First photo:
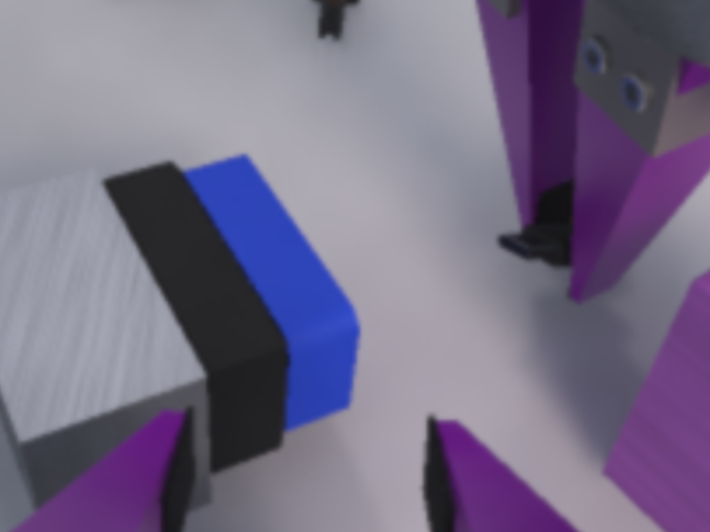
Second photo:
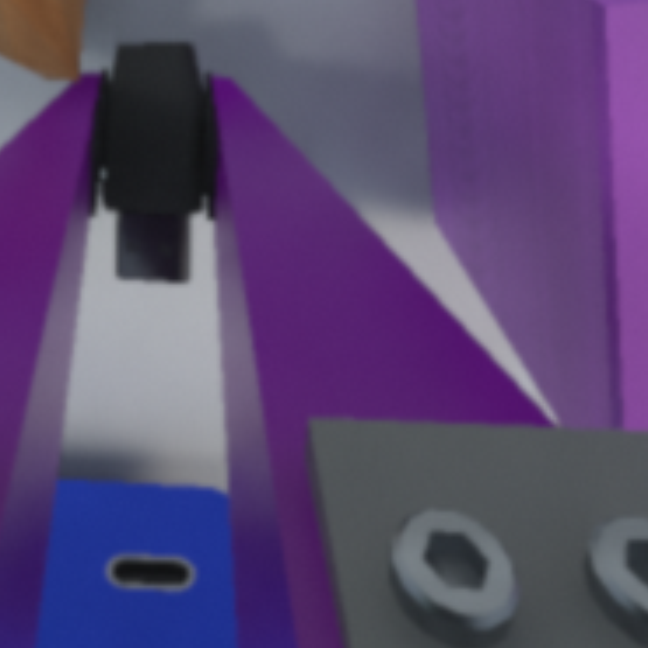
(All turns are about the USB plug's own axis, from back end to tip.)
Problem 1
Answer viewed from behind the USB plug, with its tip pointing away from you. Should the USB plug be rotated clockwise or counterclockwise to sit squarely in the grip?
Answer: Counterclockwise
